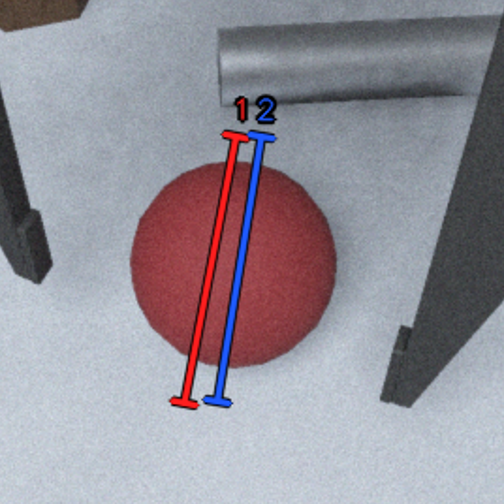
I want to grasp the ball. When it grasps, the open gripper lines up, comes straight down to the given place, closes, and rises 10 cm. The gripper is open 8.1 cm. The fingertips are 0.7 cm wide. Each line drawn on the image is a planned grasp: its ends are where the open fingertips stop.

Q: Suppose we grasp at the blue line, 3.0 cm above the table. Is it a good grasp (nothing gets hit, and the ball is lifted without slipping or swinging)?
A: Yes
